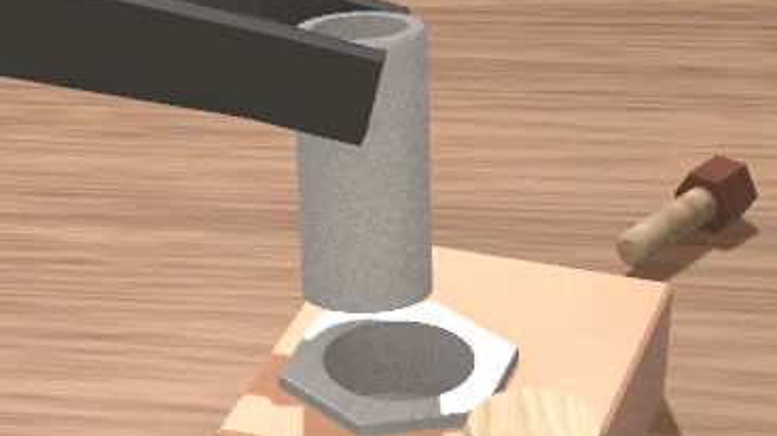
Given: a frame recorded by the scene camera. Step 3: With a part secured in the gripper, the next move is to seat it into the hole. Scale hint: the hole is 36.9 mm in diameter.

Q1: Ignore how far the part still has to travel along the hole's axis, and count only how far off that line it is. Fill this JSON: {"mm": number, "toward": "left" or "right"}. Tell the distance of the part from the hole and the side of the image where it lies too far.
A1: {"mm": 7.8, "toward": "left"}

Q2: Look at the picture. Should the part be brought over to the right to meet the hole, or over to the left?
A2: right

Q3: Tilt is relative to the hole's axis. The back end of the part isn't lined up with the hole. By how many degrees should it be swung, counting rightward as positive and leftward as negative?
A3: +2°

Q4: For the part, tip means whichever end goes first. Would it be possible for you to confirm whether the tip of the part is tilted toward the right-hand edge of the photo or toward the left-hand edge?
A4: It is tilted toward the right-hand edge.

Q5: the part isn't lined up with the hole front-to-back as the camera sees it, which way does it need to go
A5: forward, toward the camera

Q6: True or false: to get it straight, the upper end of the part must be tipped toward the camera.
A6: True
